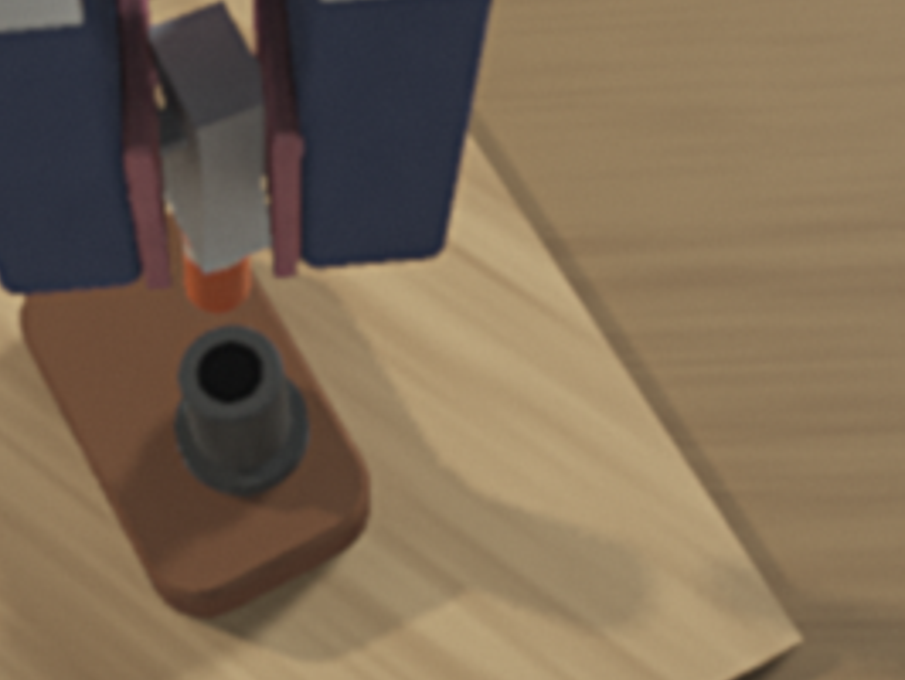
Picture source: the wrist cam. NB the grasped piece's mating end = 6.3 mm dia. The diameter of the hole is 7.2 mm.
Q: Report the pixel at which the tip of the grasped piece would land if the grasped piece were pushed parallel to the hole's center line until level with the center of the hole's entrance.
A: (225, 325)
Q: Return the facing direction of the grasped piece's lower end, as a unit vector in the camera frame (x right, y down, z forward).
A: [0.04, 0.34, 0.94]
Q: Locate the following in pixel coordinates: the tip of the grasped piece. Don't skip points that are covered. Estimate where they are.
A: (217, 287)
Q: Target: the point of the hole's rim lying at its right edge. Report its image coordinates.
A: (263, 364)
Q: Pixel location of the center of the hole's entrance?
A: (229, 372)
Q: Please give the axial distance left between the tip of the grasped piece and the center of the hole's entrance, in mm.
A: 8.7 mm
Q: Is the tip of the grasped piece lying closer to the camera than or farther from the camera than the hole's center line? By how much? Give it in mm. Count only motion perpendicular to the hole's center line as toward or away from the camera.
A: Farther, 5.3 mm
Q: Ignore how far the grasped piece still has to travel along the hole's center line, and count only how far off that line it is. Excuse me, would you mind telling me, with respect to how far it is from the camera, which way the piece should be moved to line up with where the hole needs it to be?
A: Nearer the camera
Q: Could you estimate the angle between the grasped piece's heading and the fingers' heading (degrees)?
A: 4°
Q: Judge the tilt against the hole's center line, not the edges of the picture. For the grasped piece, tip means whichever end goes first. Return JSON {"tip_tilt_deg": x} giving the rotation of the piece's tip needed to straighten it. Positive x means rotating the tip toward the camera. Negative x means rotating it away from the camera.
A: {"tip_tilt_deg": -4}
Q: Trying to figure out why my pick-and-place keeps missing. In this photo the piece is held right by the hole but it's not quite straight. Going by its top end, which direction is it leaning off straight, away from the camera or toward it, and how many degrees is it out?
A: Away from the camera, 4°
